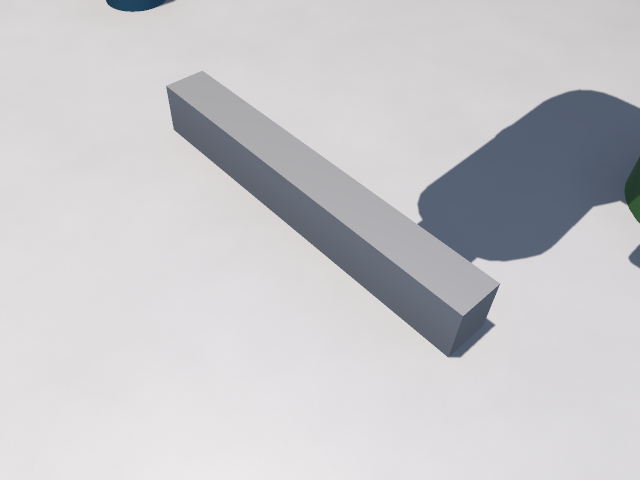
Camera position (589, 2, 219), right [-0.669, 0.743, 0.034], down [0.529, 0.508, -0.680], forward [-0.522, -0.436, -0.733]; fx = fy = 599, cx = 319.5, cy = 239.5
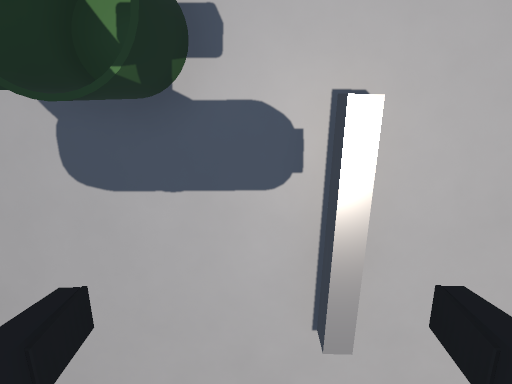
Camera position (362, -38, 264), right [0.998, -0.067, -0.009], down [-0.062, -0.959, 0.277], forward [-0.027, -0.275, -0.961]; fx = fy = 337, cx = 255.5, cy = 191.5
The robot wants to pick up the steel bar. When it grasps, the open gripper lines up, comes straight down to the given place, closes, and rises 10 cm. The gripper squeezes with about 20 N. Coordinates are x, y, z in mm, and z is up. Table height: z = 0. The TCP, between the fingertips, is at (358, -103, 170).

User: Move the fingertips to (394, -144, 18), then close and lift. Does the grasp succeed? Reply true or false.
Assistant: true
